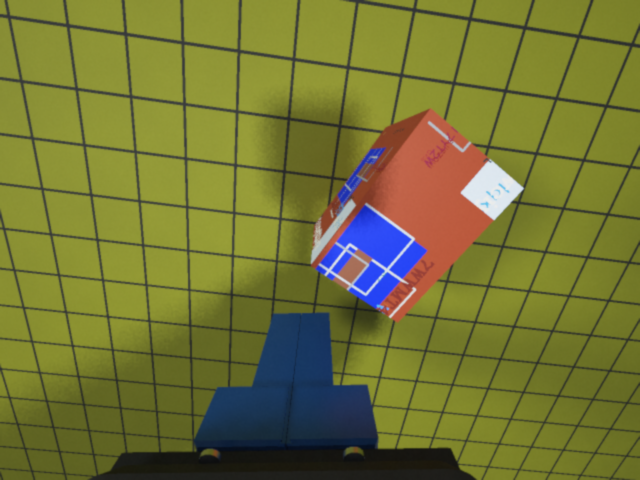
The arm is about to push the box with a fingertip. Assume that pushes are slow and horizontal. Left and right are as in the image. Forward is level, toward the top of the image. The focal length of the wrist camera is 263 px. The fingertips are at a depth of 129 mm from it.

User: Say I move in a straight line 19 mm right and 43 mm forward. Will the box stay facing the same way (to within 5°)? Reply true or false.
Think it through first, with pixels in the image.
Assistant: The push goes from (302, 326) to (342, 243).
In the image, it goes mostly up.
The center of mass is at (390, 212).
The push's line passes left of the center of mass.
Pushing up, left of the center of mass, turns it clockwise.
Answer: false

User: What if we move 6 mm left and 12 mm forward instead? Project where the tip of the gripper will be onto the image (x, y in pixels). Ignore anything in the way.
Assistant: (288, 303)

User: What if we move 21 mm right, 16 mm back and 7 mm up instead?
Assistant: (344, 362)
